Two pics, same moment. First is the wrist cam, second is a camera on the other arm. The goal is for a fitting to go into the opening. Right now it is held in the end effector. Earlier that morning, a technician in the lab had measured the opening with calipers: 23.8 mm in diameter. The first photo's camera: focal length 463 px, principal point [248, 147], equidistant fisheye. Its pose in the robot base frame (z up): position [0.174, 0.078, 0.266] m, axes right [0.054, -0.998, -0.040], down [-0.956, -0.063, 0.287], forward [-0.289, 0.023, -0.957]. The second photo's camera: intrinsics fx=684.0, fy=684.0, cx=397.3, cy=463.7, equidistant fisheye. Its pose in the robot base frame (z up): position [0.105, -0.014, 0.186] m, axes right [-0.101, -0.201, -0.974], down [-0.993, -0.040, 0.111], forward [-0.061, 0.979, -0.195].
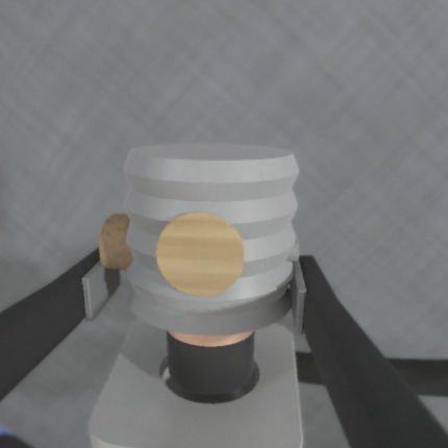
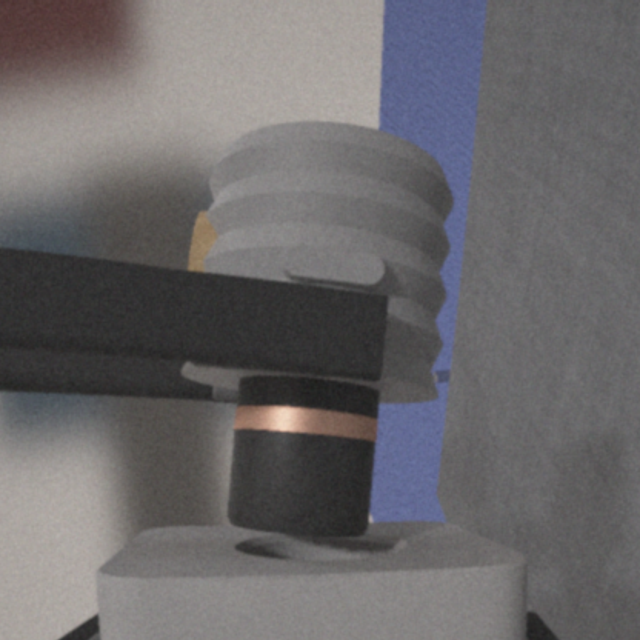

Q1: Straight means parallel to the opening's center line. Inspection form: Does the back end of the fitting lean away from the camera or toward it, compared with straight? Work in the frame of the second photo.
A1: The back end leans 3° away from the camera.

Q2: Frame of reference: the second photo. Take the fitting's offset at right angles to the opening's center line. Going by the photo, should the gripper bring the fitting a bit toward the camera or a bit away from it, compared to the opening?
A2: A bit away from the camera, 0.9 mm.

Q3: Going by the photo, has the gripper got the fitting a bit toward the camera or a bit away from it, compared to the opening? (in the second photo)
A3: A bit toward the camera, 0.9 mm.

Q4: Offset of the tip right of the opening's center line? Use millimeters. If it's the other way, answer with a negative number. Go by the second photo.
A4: -3.5

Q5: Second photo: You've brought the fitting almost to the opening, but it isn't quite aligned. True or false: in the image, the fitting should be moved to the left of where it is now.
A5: False
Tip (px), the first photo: [210, 371]
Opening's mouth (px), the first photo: [209, 370]
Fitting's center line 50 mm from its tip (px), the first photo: [210, 172]
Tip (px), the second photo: [297, 528]
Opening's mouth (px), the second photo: [321, 544]
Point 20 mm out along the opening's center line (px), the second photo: [319, 409]
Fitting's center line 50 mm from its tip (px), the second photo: [330, 202]
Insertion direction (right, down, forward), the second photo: [0.01, 1.00, 0.04]
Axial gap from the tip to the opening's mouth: 2.6 mm
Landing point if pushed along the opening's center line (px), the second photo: [297, 545]
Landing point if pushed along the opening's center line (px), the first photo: [210, 379]

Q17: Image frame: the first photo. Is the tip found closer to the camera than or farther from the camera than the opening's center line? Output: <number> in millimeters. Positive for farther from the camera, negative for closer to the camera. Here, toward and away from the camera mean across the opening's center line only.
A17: -3.6

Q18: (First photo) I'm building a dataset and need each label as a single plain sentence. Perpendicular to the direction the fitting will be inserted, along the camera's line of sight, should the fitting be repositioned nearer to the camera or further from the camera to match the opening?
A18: It should be repositioned further from the camera.
